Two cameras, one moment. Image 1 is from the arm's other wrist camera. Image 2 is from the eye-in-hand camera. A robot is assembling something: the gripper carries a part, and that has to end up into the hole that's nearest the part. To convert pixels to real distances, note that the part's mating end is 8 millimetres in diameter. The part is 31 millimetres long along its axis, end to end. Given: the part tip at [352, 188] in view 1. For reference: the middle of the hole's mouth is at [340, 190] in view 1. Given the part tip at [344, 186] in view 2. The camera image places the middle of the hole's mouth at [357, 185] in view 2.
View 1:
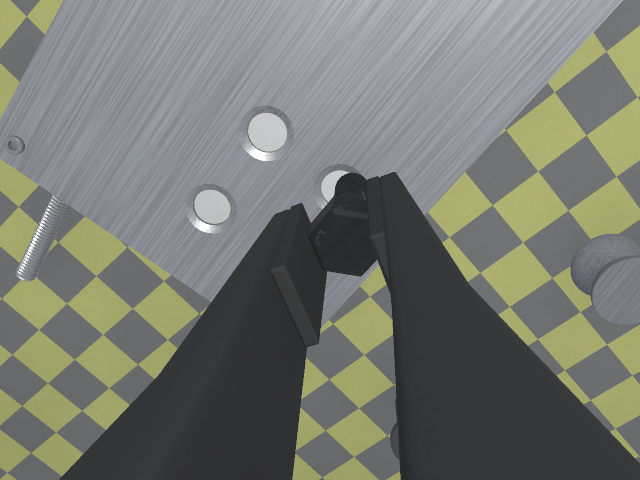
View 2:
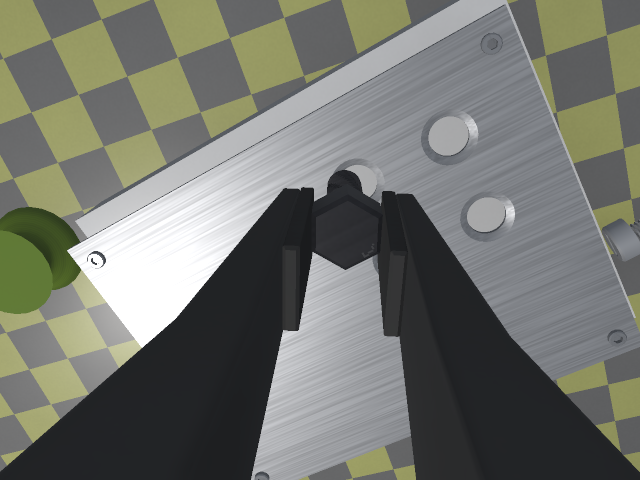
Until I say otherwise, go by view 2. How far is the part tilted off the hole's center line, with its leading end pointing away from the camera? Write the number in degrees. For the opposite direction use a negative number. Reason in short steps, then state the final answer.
Leading end at [344, 186]
30 mm back along its center line: [346, 232]
If it were straight, that would be at [340, 234]
The difference has a component of 2.1 px toward the camera
At about 5.22 px/mm, that's 2.1 / 5.22 = 0.4 mm
Its back end leans asin(0.4 / 30) = 1° that way, so its leading end points away from the camera
Answer: +1

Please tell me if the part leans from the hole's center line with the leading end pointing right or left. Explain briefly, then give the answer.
Leading end at [344, 186]
30 mm back along its center line: [346, 232]
If it were straight, that would be at [340, 234]
The difference has a component of 5.8 px right
At about 5.6 px/mm, that's 5.8 / 5.6 = 1.0 mm
Its back end leans asin(1.0 / 30) = 2° that way, so its leading end points left
Answer: Left

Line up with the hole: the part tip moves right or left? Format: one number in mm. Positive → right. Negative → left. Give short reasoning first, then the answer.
Leading end at [344, 186], hole at [357, 185]
Gap along the axis ≈ 1.7 mm
Pushed straight in, it lands at [344, 184]
Its miss has a component of 13.3 px left
Scale that way ≈ 4.33 px/mm
Offset = 13.3 / 4.33 = 3.1 mm
Answer: +3.1
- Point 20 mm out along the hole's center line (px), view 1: [337, 220]
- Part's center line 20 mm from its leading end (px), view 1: [349, 221]
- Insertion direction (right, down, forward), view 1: [0.05, -0.38, 0.92]
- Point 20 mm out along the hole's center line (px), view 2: [357, 213]
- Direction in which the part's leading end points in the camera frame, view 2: [0.02, -0.36, 0.93]
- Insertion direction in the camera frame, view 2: [0.06, -0.38, 0.93]
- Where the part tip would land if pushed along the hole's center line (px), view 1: [352, 186]

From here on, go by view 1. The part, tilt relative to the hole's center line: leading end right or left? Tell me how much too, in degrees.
Right, 1°

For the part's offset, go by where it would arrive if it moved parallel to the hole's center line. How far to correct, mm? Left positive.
2.9 mm

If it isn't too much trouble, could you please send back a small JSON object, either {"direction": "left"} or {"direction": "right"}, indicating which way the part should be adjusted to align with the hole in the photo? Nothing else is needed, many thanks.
{"direction": "left"}
